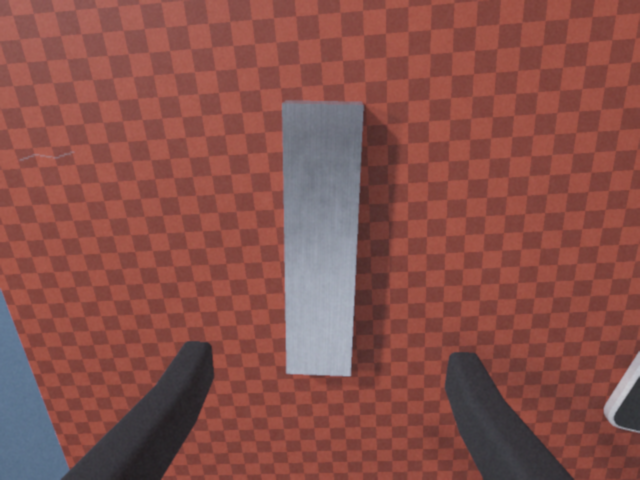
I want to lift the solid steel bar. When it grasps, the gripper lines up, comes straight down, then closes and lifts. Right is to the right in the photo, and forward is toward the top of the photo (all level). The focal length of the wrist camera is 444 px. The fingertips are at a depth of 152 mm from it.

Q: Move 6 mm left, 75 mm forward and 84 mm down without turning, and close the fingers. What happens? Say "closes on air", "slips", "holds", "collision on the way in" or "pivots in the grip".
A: pivots in the grip

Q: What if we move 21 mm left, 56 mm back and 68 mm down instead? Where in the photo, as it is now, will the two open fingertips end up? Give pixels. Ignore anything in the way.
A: [218, 367] and [367, 373]

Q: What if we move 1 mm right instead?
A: [214, 362] and [448, 372]
